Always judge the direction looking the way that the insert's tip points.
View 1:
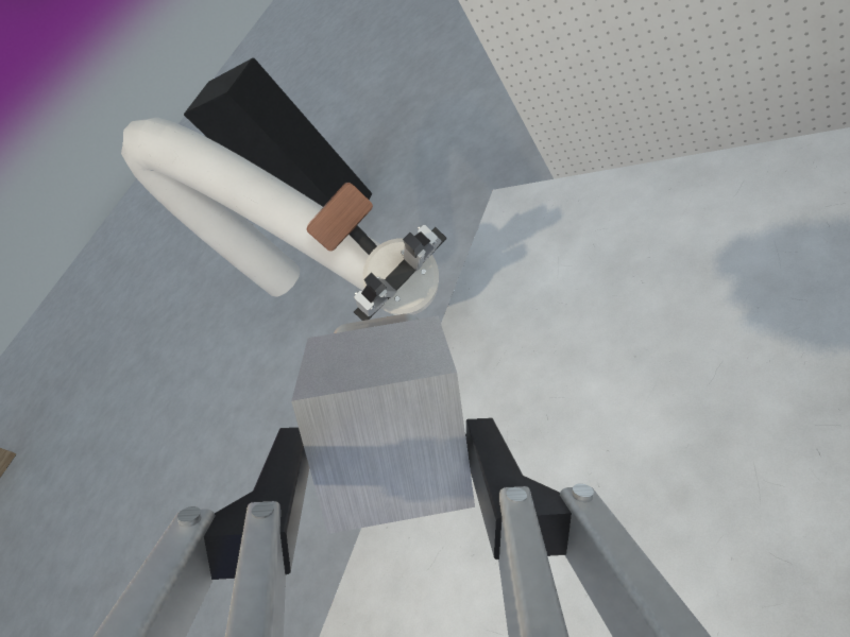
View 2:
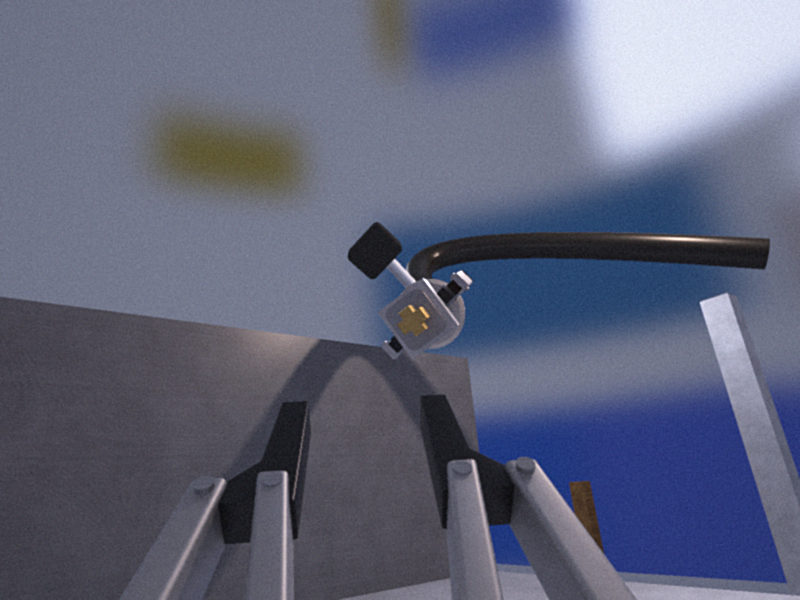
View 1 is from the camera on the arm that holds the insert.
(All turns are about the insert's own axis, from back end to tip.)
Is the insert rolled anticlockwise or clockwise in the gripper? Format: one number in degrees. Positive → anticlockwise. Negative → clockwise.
8
